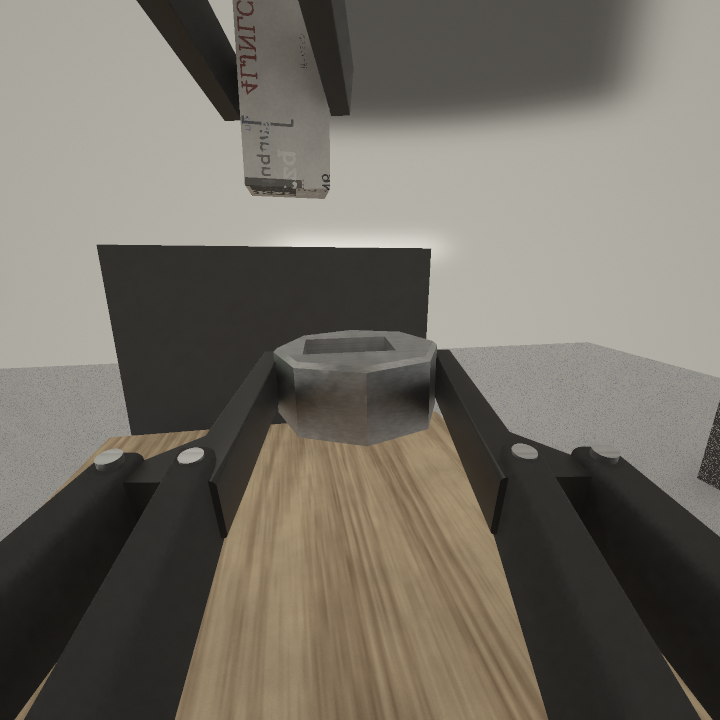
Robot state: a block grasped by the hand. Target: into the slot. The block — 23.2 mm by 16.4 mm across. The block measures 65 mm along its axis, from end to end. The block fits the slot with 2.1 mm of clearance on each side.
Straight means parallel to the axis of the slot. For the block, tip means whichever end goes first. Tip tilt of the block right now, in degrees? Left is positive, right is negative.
+2°

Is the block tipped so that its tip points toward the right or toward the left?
Its tip points toward the left.

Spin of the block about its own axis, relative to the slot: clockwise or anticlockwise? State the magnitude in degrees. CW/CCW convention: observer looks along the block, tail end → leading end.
Anticlockwise, 5°

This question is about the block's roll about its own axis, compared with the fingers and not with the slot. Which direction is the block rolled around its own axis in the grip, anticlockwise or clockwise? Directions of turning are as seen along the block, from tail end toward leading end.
Anticlockwise

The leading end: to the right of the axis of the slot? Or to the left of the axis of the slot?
Left

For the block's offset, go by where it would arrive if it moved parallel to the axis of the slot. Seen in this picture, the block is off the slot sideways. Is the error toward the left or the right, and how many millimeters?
Toward the left, 15.7 mm

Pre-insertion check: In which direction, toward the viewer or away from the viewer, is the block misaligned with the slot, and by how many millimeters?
Away from the viewer, 6.9 mm

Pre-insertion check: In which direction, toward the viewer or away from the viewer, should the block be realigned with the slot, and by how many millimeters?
Toward the viewer, 6.9 mm

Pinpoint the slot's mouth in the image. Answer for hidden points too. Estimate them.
(347, 344)

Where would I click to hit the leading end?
(288, 193)

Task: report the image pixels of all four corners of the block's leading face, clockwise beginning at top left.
(244, 185), (330, 189), (325, 199), (251, 195)

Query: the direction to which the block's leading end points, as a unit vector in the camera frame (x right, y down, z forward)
[-0.01, 0.96, 0.27]

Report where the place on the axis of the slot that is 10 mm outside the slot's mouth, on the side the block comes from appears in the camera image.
(346, 313)

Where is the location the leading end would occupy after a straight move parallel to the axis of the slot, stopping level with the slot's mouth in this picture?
(299, 342)

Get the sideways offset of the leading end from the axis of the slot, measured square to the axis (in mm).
17.1 mm
